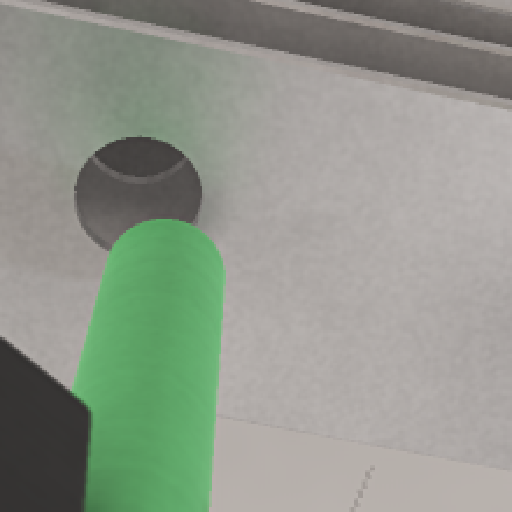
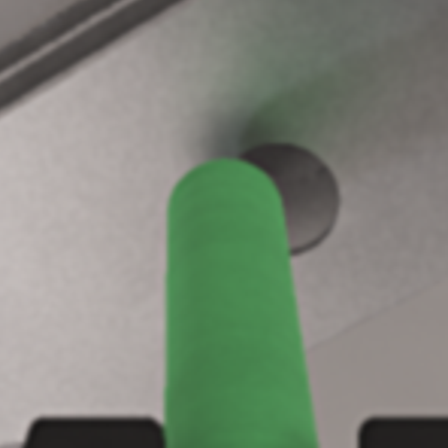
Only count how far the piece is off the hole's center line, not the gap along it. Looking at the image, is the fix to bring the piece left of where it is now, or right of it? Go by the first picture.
The fix is to bring it left.

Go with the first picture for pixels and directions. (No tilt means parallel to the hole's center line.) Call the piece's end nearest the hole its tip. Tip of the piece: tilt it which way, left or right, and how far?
4° to the left

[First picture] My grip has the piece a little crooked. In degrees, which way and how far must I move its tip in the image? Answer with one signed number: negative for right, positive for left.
4°

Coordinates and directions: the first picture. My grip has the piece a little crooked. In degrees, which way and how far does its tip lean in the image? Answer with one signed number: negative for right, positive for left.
-4°

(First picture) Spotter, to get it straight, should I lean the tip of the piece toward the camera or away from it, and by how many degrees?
Toward the camera, 4°

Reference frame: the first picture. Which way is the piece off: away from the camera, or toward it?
away

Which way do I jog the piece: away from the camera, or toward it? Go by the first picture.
toward

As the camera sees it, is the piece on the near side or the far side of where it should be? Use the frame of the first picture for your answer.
the far side
